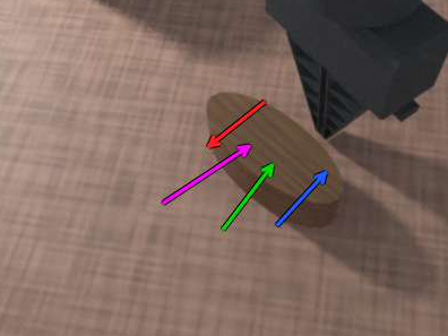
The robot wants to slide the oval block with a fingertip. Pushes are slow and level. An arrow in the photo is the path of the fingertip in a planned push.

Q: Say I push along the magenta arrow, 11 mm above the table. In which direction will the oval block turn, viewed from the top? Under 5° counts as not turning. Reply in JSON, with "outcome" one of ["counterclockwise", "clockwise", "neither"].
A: {"outcome": "clockwise"}
